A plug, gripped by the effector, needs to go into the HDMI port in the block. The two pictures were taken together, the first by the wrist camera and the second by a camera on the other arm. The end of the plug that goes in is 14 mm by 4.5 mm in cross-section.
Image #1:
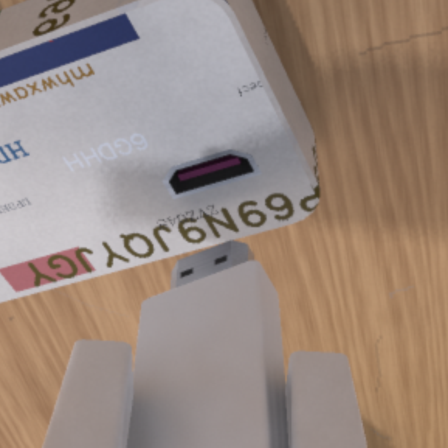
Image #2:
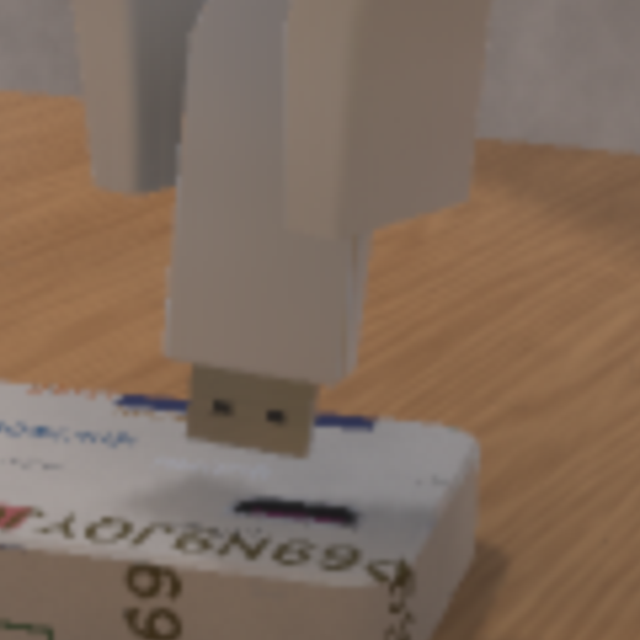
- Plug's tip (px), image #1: (210, 258)
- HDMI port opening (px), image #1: (208, 172)
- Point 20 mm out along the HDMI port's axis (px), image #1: (203, 263)
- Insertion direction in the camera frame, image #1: [0.05, -0.58, 0.82]
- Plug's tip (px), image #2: (250, 445)
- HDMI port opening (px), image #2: (297, 510)
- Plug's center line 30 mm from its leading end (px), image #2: (279, 171)
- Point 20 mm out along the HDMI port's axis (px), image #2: (297, 347)
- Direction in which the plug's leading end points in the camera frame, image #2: [-0.10, 0.92, 0.37]
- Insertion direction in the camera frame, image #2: [0.01, 0.89, 0.45]
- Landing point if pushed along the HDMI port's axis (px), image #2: (251, 535)
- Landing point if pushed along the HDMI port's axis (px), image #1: (212, 210)
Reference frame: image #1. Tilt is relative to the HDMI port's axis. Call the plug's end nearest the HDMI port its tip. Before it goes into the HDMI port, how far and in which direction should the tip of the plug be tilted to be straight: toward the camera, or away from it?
8° toward the camera
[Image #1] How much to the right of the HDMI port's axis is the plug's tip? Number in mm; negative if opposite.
+1
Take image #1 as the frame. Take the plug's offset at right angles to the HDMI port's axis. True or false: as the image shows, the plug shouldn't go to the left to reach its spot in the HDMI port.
False
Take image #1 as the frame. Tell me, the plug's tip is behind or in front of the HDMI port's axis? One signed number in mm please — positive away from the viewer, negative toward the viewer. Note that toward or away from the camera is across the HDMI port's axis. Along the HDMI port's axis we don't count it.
+9
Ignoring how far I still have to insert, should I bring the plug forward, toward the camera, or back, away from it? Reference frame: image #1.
I should bring it forward.
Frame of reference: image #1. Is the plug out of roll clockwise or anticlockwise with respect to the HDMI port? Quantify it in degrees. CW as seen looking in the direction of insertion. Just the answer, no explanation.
Anticlockwise, 3°
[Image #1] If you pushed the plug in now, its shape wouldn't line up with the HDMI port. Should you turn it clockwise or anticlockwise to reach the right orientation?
Turn it clockwise.
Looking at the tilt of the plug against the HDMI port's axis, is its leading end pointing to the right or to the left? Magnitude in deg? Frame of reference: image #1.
Left, 1°
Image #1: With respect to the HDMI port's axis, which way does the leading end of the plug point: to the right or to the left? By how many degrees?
Left, 1°
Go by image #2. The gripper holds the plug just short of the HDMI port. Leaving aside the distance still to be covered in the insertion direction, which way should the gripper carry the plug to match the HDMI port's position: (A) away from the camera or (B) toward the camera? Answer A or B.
A
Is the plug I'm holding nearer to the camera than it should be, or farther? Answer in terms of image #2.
It's nearer than it should be.
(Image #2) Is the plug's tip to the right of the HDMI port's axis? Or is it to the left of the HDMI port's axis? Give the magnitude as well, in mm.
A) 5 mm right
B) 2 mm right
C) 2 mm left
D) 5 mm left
D
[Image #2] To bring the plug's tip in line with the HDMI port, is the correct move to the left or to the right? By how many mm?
Right, 5 mm
